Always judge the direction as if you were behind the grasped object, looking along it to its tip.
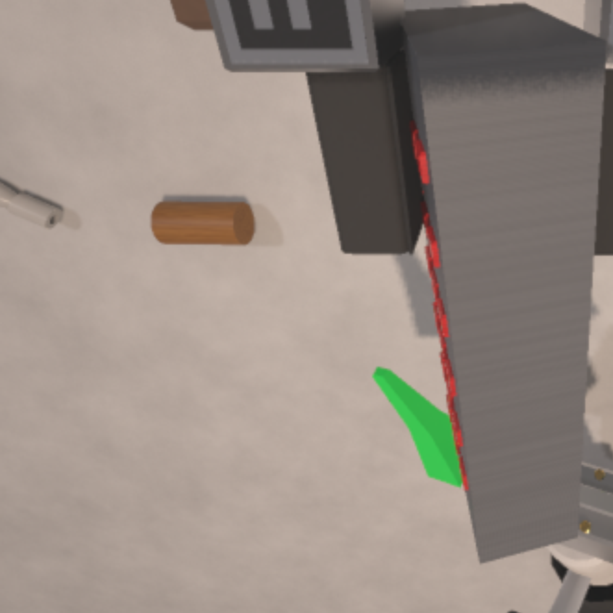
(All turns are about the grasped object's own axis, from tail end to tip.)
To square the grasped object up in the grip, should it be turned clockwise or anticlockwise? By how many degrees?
clockwise, 15°
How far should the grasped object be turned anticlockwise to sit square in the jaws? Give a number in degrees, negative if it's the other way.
-15
